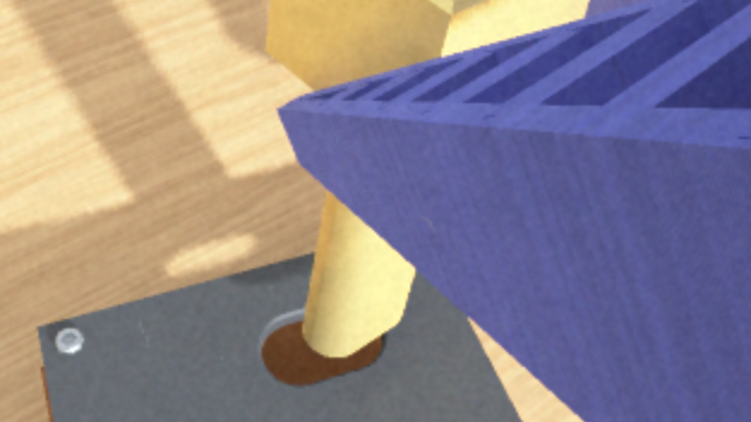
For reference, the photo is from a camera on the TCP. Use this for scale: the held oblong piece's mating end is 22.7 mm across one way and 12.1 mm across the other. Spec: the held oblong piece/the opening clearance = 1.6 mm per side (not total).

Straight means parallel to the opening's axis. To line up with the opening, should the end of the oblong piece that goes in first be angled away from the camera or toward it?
away
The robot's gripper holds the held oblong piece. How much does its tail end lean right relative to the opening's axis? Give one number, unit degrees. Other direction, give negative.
1
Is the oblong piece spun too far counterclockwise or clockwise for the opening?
Counterclockwise
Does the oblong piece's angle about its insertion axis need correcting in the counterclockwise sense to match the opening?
No.
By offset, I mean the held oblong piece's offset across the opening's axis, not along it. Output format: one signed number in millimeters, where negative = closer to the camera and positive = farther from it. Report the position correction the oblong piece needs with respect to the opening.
-1.4
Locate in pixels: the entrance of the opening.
(323, 340)
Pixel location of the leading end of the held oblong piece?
(353, 318)
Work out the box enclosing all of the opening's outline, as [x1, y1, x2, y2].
[261, 301, 383, 383]
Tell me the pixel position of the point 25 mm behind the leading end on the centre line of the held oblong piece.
(373, 231)
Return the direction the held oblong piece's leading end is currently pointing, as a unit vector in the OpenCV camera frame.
[-0.12, 0.77, 0.63]
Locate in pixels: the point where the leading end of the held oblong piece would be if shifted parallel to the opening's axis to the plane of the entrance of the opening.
(348, 340)
